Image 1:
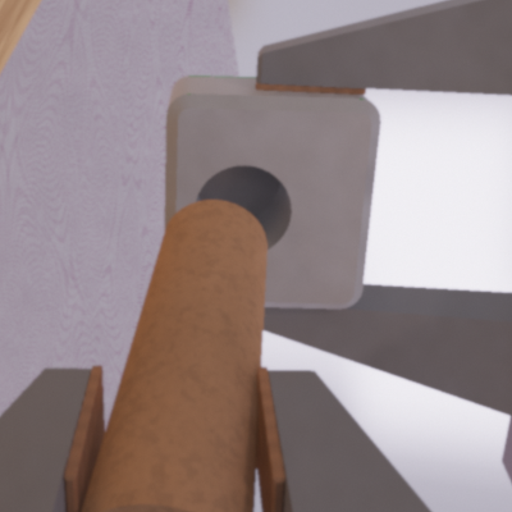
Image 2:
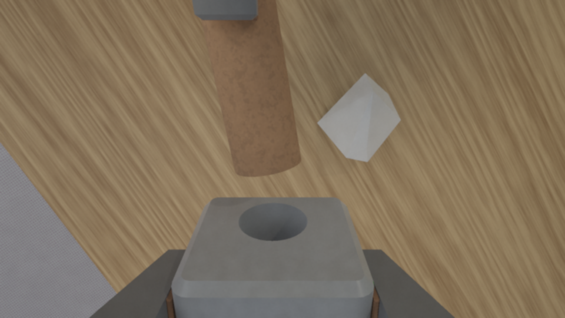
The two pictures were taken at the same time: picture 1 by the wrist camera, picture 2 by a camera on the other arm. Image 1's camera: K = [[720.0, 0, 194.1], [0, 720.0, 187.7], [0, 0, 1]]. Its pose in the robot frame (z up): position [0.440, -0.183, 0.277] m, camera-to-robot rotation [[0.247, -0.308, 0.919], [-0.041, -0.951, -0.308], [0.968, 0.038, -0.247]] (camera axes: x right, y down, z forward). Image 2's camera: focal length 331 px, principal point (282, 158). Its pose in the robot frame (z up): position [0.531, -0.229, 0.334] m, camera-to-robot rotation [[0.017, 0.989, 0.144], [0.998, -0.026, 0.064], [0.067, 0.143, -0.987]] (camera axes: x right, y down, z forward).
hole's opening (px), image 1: (243, 212)
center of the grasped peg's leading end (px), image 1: (214, 245)
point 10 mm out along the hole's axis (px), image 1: (246, 232)
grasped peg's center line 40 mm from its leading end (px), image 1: (182, 434)
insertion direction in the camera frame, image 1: [0.01, -0.31, 0.95]
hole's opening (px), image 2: (273, 220)
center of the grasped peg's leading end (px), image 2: (268, 164)
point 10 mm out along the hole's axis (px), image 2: (272, 184)
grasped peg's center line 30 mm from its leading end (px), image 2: (244, 39)
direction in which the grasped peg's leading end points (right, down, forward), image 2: [0.17, 0.95, 0.27]
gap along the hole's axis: 13 mm
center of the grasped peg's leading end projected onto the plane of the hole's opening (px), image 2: (268, 209)
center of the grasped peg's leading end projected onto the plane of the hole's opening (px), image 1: (213, 217)

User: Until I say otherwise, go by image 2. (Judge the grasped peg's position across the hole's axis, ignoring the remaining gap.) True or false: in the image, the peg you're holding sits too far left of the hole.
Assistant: True

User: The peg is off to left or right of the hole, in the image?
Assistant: Left

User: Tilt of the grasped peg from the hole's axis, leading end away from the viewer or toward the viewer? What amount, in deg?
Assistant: toward, 7°

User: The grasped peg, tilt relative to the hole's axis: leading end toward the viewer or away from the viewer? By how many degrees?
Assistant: toward, 7°

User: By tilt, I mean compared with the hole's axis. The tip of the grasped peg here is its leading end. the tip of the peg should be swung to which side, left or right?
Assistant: left

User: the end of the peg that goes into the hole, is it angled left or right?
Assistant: right

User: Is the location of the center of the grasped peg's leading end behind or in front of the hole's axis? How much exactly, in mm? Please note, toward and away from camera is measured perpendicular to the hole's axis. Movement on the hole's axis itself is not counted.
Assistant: behind, 5 mm

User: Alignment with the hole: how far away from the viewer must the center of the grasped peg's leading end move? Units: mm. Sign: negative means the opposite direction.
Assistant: -5
